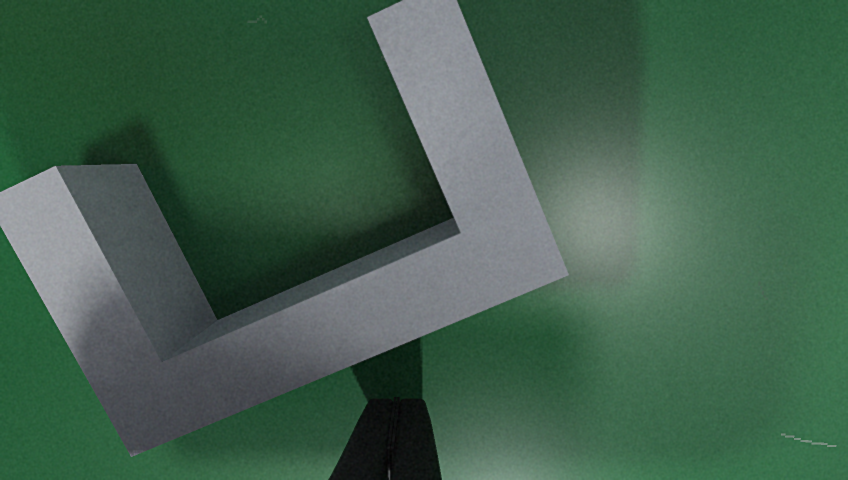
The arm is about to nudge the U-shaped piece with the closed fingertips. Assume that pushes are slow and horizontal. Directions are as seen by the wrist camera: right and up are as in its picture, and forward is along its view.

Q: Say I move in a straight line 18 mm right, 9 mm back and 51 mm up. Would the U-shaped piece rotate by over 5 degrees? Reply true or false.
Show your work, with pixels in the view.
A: The push goes from (397, 414) to (472, 209).
In the view, it goes mostly up.
The center of mass is at (310, 259). Projected to the push's height, it's at (319, 251).
The push's line passes right of the center of mass.
Pushing up, right of the center of mass, turns it counterclockwise.
Answer: true
